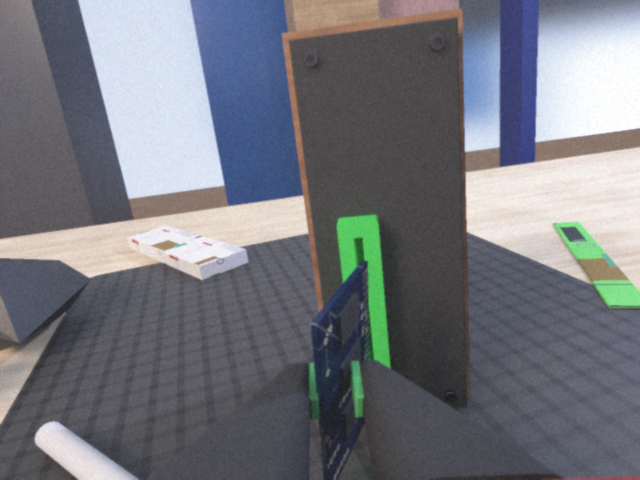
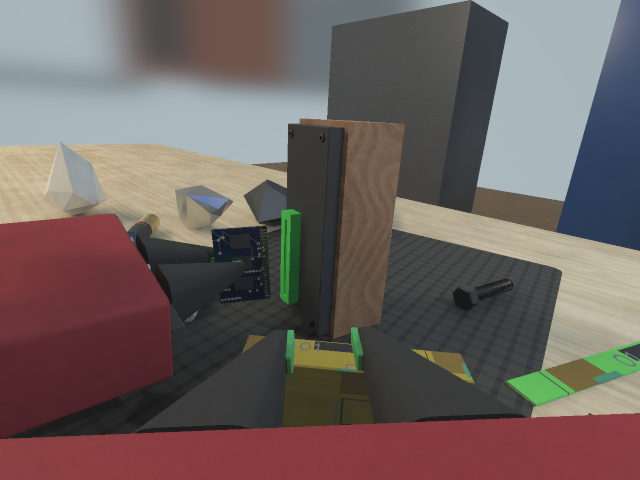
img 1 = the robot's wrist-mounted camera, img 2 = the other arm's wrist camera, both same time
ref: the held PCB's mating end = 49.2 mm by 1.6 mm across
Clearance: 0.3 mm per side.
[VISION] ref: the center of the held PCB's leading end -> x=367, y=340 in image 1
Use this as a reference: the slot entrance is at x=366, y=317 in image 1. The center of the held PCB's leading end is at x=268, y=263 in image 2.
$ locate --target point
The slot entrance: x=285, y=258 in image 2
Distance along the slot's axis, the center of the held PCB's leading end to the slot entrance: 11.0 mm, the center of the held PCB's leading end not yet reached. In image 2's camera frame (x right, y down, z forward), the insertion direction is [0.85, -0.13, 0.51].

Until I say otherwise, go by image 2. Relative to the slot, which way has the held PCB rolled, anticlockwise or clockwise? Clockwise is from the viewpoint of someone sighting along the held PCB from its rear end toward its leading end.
Clockwise

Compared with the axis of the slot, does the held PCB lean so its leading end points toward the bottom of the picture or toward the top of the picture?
Down

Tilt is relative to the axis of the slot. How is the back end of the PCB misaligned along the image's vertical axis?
Tilted up

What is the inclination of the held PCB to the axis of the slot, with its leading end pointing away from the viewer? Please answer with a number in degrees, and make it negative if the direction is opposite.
-20

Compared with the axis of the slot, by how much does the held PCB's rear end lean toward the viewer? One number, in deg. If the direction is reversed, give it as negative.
-20
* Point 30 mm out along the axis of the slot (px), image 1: x=367, y=376
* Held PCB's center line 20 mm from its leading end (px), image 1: x=339, y=386
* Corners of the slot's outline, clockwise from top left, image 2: x=285, y=219, x=286, y=220, x=285, y=295, x=283, y=293
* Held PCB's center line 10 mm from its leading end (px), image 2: x=251, y=265
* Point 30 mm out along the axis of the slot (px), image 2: x=238, y=267
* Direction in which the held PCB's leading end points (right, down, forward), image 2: [0.98, -0.08, 0.18]
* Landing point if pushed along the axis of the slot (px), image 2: x=285, y=260
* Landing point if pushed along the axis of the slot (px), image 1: x=366, y=321
